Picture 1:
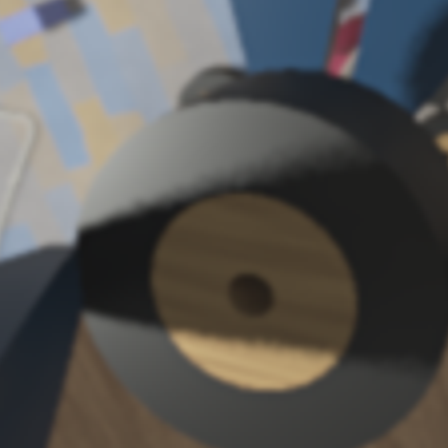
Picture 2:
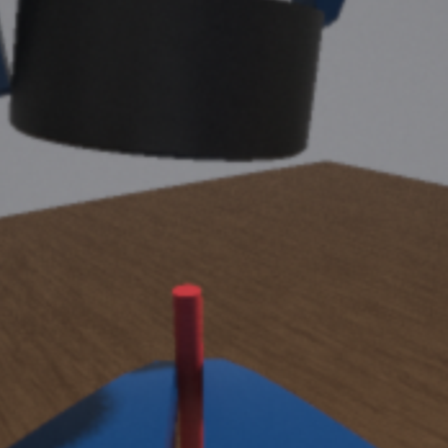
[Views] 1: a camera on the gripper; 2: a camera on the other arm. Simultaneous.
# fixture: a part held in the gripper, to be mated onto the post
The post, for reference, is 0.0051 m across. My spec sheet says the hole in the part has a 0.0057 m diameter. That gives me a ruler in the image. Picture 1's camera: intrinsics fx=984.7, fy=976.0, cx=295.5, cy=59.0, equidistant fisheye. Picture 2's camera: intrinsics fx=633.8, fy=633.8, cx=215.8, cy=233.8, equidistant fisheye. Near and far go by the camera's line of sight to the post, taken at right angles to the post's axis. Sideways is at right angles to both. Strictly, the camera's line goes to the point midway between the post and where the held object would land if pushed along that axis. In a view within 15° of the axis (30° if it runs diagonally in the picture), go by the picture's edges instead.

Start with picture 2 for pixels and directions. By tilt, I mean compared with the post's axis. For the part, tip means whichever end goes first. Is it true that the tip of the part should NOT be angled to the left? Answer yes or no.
yes
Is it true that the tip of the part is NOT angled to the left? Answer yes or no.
no
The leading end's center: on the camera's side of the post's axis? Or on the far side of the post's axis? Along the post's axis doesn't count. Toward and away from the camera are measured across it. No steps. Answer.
Camera's side
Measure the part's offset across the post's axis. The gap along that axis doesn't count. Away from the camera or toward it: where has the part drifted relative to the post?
Toward it
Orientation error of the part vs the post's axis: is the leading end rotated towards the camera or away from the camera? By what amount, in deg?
2° towards
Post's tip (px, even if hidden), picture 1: (302, 198)
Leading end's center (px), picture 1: (302, 234)
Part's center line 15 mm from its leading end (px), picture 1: (267, 276)
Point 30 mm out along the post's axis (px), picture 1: (268, 265)
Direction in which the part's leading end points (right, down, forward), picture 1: [0.29, -0.17, 0.94]
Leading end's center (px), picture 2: (158, 132)
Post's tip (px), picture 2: (186, 290)
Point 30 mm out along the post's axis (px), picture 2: (181, 120)
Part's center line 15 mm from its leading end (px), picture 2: (167, 36)
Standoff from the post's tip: 29 mm
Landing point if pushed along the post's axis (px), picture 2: (165, 303)
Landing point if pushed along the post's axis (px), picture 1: (330, 174)
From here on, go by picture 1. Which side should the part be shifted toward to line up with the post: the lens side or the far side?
the far side
